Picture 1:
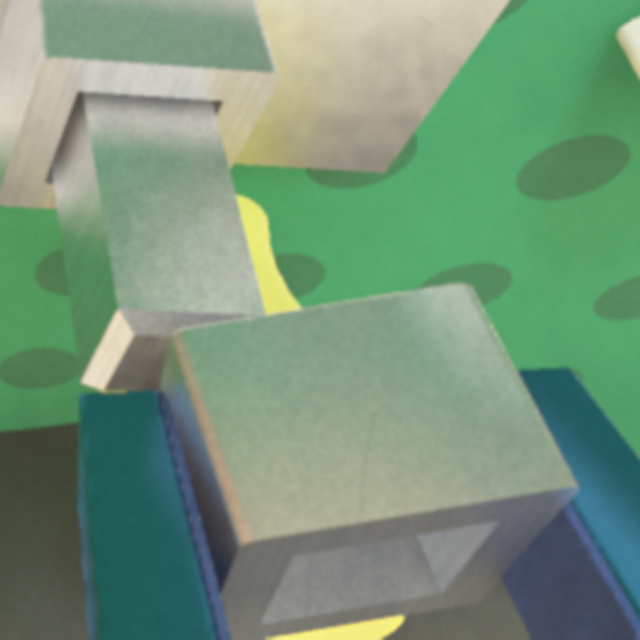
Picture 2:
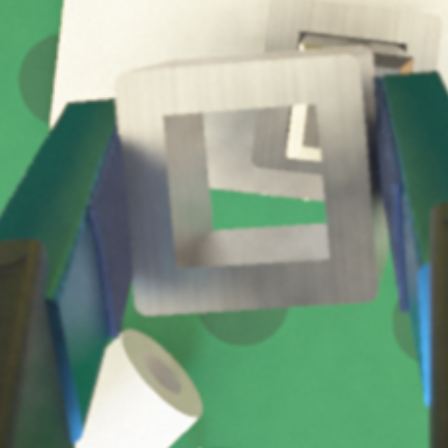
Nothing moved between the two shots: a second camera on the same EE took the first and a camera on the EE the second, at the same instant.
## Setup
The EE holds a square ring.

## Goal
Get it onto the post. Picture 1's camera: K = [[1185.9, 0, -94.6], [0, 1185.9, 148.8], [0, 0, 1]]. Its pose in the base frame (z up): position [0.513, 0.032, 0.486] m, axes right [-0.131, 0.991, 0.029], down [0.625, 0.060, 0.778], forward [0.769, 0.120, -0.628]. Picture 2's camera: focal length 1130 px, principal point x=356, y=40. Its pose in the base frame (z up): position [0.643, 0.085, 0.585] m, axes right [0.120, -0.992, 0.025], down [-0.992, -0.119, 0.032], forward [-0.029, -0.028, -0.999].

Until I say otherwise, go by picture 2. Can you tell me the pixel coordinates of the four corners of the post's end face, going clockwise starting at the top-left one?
x=312, y=59, x=400, y=69, x=389, y=157, x=301, y=146
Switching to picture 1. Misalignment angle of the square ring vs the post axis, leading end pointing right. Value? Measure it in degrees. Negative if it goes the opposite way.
-6
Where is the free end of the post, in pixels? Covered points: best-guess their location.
x=172, y=365
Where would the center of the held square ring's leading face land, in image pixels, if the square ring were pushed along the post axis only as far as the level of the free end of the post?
x=283, y=333
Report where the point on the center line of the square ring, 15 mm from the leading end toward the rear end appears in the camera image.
x=347, y=512
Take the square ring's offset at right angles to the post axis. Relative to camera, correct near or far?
Far
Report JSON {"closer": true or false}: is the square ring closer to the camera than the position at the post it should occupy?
{"closer": true}
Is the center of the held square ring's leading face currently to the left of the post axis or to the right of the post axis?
right
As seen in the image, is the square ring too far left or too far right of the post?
Too far right
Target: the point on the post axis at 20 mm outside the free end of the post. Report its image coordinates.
x=205, y=538
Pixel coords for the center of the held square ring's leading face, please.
x=294, y=378
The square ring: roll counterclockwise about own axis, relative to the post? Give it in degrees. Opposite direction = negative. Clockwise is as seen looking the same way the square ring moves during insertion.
12
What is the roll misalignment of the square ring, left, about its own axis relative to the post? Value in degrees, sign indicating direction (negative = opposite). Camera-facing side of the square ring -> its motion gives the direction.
12
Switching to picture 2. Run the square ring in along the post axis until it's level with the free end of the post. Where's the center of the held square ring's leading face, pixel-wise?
x=275, y=154
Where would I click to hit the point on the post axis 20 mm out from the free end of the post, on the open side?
x=353, y=122
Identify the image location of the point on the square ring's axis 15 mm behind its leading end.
x=254, y=177
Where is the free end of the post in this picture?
x=350, y=108
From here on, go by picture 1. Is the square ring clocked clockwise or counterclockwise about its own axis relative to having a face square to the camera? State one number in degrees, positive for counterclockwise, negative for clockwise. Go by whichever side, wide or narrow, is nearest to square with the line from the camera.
-20
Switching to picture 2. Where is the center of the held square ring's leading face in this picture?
x=273, y=159
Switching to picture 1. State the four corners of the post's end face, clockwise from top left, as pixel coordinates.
x=133, y=334, x=246, y=339, x=208, y=394, x=103, y=390
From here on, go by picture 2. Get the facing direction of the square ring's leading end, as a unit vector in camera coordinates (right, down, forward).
[0.09, -0.05, 0.99]
